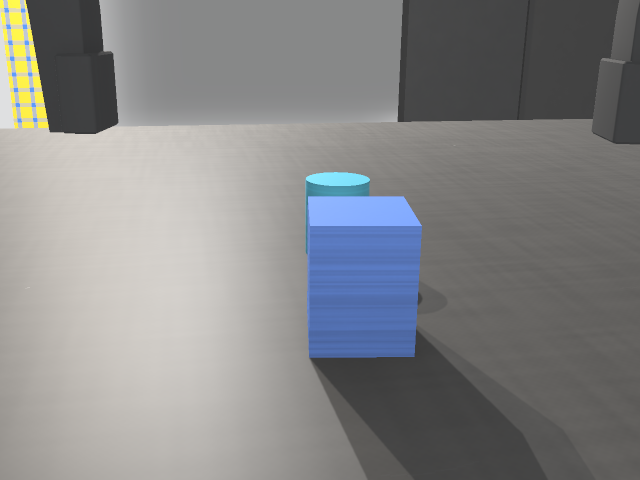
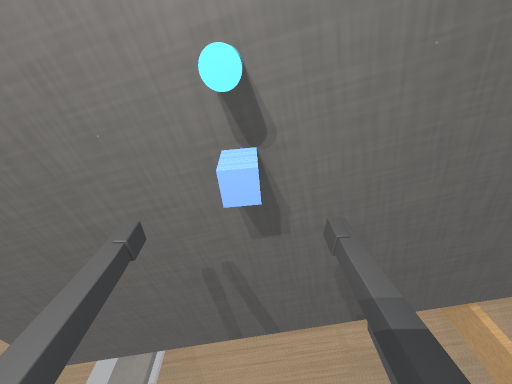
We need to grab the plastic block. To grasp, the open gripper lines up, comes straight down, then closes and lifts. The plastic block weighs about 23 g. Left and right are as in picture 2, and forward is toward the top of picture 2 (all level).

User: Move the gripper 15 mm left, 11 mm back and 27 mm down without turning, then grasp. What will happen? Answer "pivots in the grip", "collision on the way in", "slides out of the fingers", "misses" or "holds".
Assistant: misses

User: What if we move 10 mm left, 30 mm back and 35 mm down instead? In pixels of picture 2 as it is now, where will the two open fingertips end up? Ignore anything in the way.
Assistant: [159, 228] and [293, 225]

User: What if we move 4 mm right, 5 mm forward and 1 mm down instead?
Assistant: [149, 222] and [332, 218]

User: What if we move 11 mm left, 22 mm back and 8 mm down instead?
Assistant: [140, 246] and [300, 242]

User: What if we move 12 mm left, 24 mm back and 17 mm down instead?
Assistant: [146, 239] and [297, 236]
